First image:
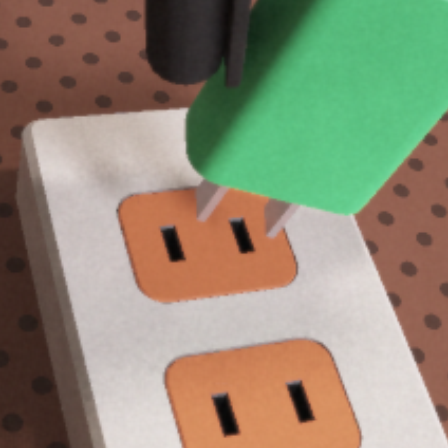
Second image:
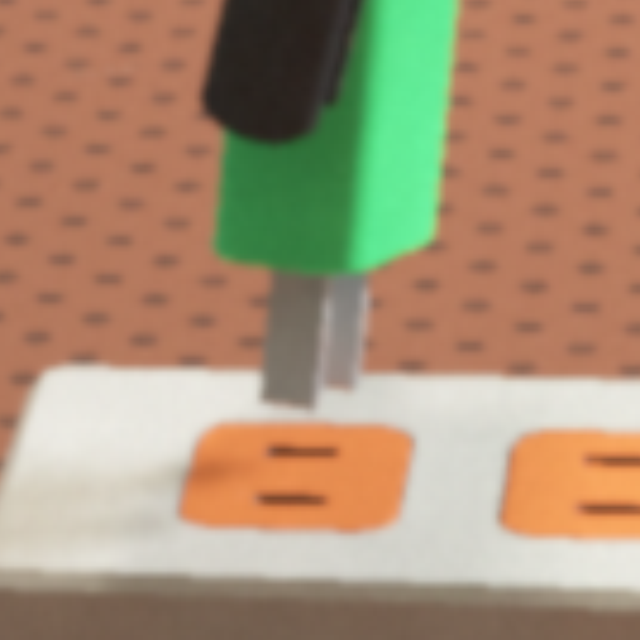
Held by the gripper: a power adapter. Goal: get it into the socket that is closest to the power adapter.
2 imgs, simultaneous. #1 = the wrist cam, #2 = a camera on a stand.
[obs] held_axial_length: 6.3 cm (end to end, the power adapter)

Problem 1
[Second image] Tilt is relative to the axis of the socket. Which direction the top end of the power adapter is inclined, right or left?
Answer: It is inclined to the right.
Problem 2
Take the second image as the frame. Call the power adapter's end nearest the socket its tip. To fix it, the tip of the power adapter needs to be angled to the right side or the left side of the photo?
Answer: It needs to be angled to the right side.
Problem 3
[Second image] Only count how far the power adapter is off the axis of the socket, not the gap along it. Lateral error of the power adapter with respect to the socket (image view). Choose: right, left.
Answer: Right
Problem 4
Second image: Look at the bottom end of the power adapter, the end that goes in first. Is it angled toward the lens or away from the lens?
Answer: toward
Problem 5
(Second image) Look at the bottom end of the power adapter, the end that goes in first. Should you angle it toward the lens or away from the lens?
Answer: away
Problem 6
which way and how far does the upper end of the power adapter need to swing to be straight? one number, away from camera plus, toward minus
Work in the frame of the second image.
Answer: -11.5°
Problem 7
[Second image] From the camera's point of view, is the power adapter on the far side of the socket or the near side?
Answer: The far side
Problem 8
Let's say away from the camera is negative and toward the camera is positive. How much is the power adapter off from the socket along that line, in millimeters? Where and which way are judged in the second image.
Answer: -2.8 mm
